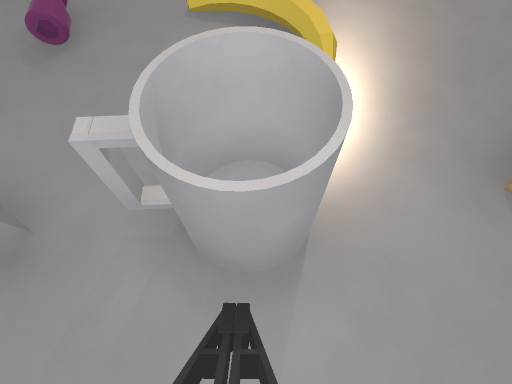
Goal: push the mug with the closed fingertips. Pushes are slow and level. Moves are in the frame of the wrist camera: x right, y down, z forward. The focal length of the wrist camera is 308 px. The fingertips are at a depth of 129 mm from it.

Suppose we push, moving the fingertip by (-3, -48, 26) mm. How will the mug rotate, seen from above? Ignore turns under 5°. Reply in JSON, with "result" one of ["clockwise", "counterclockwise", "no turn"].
{"result": "no turn"}

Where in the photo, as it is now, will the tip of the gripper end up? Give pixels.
(233, 196)

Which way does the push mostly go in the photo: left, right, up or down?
up

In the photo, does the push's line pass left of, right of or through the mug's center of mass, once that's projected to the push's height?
Through it

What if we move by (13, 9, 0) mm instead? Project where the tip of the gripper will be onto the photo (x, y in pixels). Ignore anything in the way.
(267, 333)
